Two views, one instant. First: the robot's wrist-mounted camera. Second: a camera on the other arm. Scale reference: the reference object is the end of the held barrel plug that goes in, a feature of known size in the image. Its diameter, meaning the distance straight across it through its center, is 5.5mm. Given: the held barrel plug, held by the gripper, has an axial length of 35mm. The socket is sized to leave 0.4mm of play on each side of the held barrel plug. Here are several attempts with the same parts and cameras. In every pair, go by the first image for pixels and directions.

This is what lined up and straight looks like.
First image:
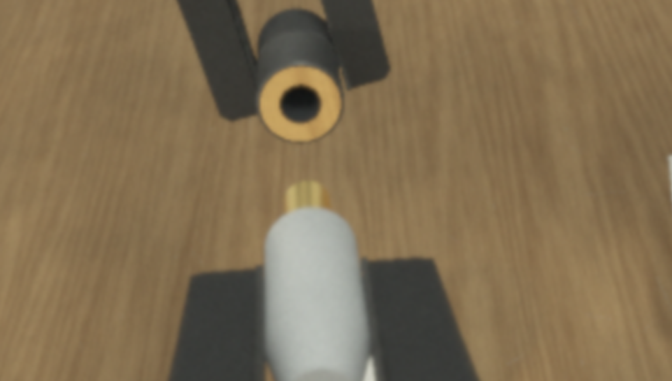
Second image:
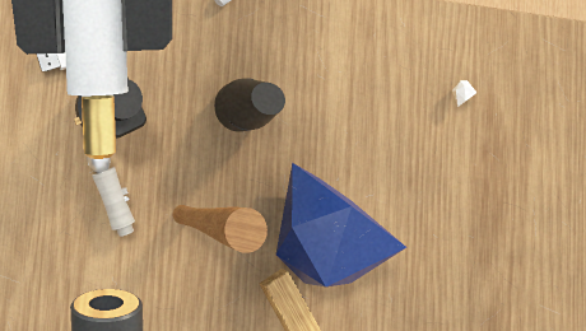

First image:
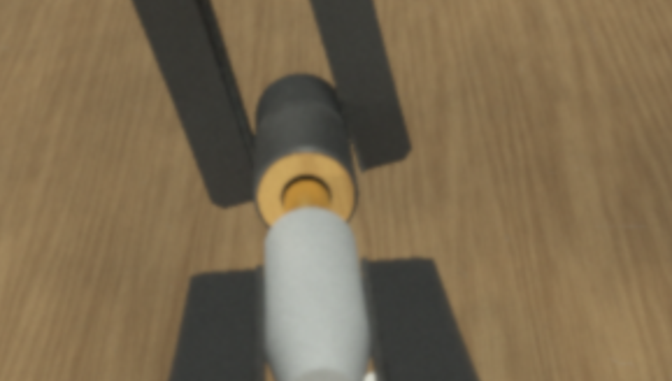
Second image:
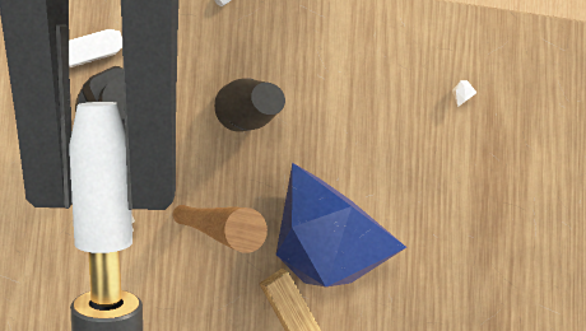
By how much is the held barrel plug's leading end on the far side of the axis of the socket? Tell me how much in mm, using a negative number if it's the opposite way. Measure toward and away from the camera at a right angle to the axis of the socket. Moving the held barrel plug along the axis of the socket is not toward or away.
+0.1
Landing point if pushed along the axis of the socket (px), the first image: [306, 197]
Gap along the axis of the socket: 0.2 mm

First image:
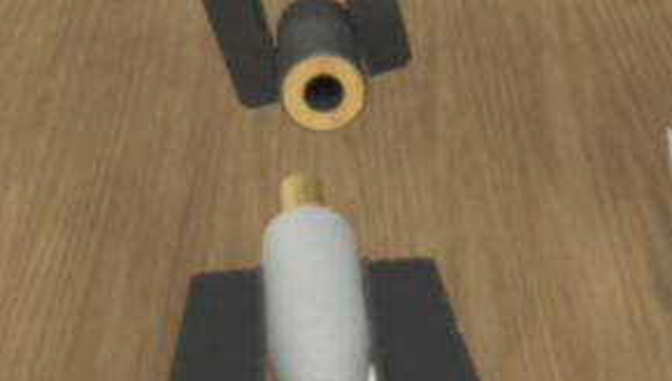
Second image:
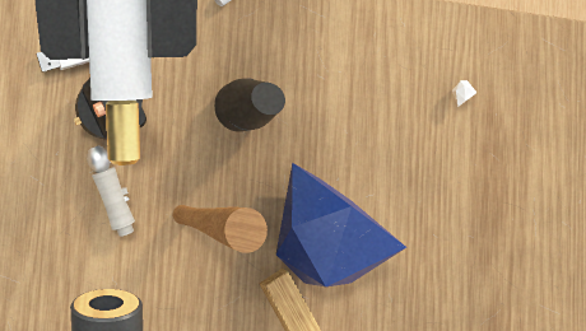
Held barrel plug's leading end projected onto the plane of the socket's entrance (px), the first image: [294, 94]
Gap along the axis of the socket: 25.4 mm
